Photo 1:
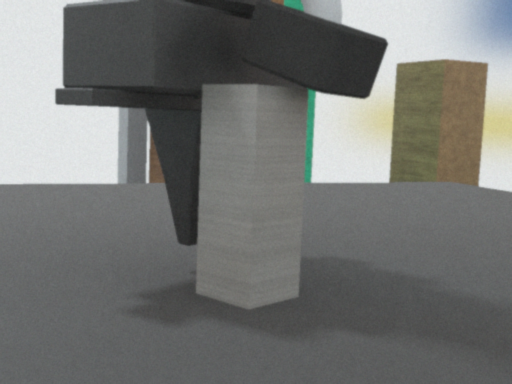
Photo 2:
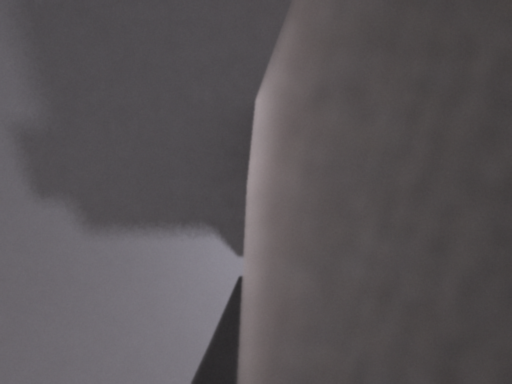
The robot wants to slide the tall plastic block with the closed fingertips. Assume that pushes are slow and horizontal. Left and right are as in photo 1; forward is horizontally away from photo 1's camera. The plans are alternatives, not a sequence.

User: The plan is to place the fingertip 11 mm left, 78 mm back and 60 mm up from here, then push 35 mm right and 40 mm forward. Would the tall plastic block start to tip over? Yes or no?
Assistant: Yes

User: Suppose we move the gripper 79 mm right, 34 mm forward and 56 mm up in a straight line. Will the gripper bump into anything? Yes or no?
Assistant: No
